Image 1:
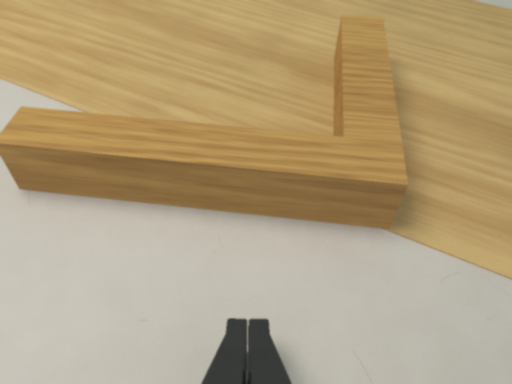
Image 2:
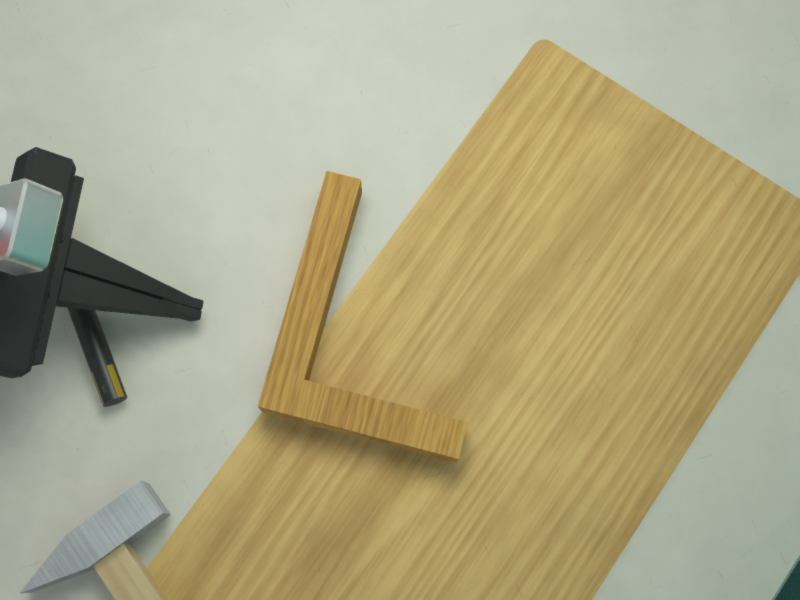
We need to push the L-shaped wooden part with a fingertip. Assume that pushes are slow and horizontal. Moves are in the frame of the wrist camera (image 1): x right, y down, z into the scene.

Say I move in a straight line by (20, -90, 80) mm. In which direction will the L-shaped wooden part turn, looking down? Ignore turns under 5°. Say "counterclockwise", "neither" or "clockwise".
counterclockwise

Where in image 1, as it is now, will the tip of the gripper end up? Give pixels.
(291, 103)

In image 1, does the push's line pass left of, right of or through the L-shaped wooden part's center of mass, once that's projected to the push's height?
Right of it

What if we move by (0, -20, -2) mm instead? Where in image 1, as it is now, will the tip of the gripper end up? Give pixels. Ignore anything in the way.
(247, 273)

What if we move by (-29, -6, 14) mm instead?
(165, 307)

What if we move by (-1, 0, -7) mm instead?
(243, 344)

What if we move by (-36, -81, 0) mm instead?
(133, 79)
